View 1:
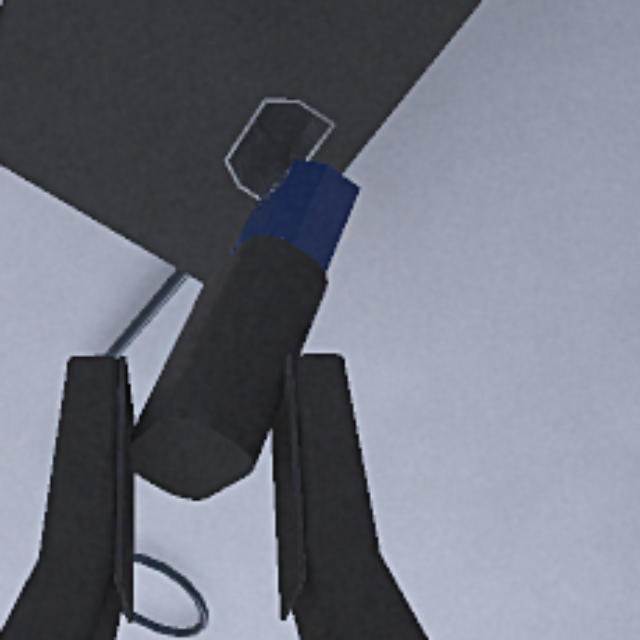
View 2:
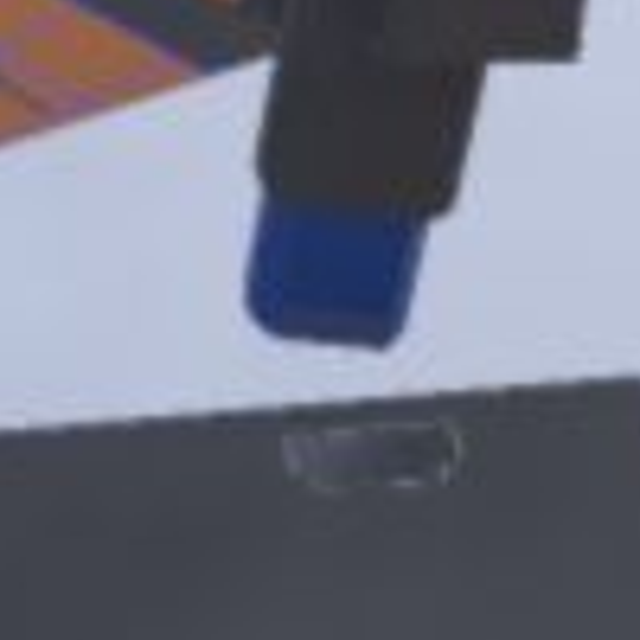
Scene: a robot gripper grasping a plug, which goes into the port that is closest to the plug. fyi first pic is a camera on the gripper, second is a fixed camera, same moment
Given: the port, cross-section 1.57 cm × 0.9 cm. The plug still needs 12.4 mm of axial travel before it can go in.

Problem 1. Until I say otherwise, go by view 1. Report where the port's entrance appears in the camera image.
x=273, y=149

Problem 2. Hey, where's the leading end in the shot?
x=301, y=200

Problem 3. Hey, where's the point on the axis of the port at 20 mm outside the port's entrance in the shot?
x=241, y=236

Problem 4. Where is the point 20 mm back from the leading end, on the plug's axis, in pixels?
x=249, y=316

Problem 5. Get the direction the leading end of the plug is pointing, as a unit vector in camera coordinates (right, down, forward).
[0.36, -0.82, 0.45]

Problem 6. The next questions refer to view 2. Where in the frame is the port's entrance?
x=374, y=456

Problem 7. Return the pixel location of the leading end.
x=324, y=321

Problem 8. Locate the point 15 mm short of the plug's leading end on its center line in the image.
x=353, y=186

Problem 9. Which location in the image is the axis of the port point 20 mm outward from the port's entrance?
x=371, y=276

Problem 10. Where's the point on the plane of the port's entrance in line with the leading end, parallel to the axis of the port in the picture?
x=327, y=431

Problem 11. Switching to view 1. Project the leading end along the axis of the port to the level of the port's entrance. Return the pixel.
x=317, y=147

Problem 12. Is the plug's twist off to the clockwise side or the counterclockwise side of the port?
clockwise

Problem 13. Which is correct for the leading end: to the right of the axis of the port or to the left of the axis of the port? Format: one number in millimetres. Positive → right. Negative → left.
+5.7

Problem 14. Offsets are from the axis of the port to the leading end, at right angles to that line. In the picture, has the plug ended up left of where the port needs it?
No

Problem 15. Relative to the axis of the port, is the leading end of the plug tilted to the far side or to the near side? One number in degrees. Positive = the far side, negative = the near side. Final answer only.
-10

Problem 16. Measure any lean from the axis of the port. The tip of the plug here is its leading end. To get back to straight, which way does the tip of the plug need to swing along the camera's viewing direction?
Away from the camera

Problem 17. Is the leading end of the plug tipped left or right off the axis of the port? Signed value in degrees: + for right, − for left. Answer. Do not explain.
+5

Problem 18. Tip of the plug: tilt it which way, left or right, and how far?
5° to the left

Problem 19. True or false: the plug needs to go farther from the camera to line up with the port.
True

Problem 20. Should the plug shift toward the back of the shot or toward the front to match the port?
Toward the back

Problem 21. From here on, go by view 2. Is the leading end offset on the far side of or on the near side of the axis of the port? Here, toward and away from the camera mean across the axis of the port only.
far side
